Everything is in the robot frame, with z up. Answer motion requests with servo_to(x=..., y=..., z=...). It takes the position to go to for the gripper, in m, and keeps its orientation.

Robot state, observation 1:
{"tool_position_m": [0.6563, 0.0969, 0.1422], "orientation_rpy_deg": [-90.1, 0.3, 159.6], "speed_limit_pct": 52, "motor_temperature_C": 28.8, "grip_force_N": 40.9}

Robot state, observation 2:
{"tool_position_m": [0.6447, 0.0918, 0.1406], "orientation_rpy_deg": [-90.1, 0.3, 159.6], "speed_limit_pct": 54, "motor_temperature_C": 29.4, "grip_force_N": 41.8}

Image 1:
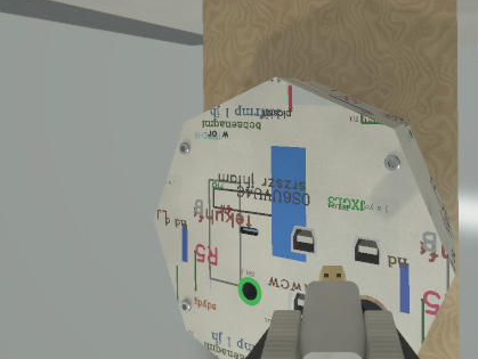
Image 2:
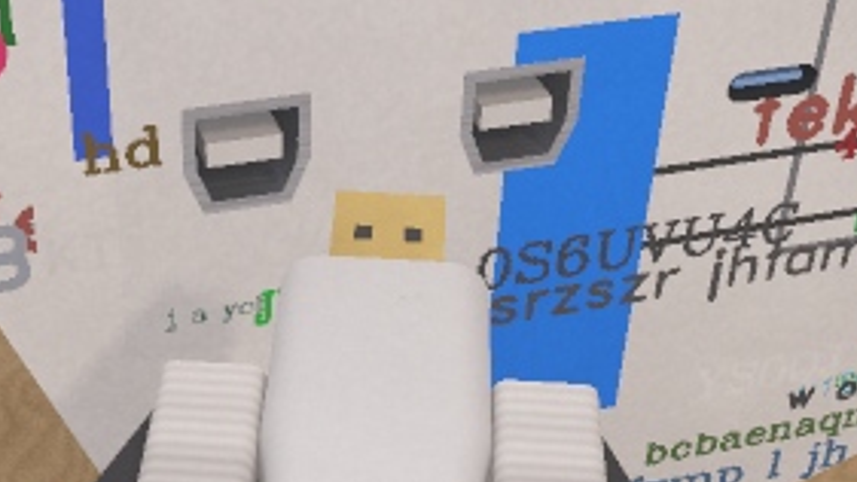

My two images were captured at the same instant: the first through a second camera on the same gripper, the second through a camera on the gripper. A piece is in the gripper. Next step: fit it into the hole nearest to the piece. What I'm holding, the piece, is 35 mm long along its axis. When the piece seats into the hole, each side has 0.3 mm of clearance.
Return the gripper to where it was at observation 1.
servo_to(x=0.6563, y=0.0969, z=0.1422)
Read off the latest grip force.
41.8 N
